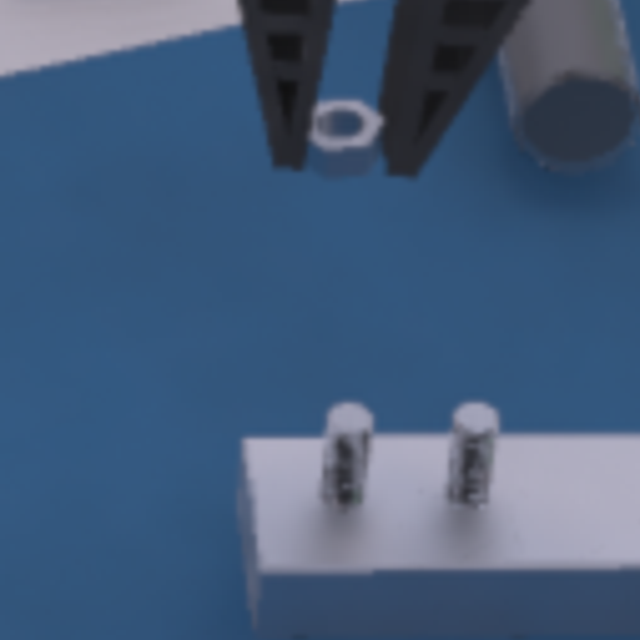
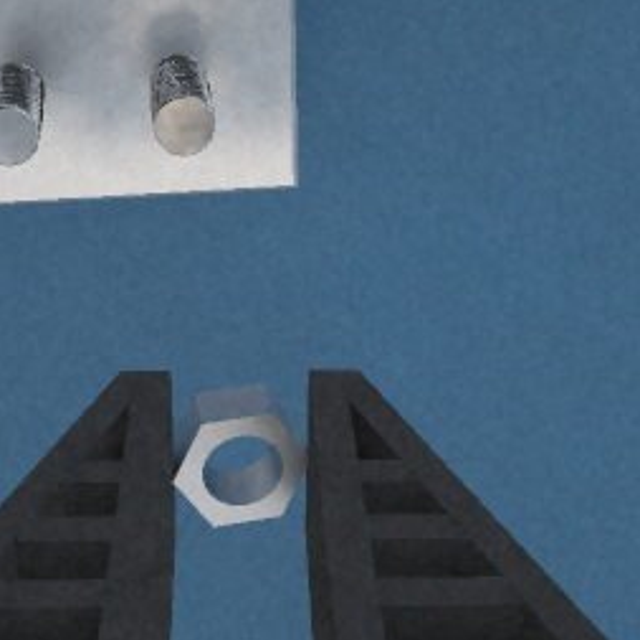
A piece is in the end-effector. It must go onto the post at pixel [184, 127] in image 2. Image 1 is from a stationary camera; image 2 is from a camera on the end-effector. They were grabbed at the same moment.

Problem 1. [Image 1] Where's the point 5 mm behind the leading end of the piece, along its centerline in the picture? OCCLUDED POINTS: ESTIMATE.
(340, 124)
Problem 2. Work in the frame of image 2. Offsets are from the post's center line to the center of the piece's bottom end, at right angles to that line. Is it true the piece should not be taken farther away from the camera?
Yes
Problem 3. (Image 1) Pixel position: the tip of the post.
(350, 417)
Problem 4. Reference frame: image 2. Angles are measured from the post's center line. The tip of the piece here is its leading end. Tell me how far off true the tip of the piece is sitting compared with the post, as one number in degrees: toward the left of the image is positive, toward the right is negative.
5.4°
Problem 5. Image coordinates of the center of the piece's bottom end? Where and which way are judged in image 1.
(341, 156)
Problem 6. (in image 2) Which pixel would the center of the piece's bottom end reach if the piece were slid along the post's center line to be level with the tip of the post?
(212, 279)
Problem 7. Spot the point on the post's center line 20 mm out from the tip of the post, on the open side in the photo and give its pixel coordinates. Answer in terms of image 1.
(363, 297)
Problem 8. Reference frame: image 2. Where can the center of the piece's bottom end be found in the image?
(232, 438)
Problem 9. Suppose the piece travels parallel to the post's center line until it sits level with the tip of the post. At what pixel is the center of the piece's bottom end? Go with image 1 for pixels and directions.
(322, 339)
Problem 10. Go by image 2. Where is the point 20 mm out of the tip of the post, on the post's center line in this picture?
(193, 209)
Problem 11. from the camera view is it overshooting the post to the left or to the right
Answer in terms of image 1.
to the left
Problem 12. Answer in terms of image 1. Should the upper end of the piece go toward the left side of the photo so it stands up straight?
No
